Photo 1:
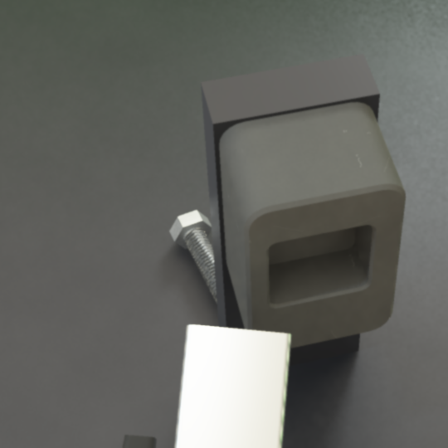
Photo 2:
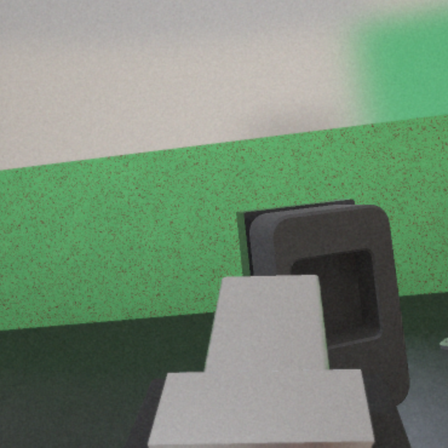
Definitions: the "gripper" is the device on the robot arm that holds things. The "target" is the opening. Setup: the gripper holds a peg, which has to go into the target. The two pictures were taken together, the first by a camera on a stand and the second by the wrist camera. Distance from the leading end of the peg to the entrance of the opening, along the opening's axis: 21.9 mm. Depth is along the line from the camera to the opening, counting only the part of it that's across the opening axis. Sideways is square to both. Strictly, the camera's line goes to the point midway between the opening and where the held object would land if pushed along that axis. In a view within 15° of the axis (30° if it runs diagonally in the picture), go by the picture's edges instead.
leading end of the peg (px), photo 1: (238, 335)
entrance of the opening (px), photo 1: (320, 267)
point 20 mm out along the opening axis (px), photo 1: (337, 317)
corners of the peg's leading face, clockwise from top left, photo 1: (186, 324), (291, 333), (286, 346), (188, 337)
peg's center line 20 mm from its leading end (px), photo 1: (232, 401)
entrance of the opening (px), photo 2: (337, 299)
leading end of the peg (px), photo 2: (271, 315)
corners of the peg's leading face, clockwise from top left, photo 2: (220, 277), (319, 274), (319, 351), (228, 352)
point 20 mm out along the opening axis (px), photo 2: (359, 310)
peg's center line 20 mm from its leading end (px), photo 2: (270, 362)
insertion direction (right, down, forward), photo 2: [-0.27, 0.10, 0.96]
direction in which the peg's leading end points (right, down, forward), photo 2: [0.01, -0.38, 0.93]
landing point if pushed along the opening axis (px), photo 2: (256, 302)
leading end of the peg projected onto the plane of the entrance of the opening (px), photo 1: (223, 279)
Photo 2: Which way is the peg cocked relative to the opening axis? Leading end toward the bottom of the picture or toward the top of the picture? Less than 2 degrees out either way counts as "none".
up
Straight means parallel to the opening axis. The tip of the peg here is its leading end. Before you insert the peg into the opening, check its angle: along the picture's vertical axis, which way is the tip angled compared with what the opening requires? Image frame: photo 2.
Up
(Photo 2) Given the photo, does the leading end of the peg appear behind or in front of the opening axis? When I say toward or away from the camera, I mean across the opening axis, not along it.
in front
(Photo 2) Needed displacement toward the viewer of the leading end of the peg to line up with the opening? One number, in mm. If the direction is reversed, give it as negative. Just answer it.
-28
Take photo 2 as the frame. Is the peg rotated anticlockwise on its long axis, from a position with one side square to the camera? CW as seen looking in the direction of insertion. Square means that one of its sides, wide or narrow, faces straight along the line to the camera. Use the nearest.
yes
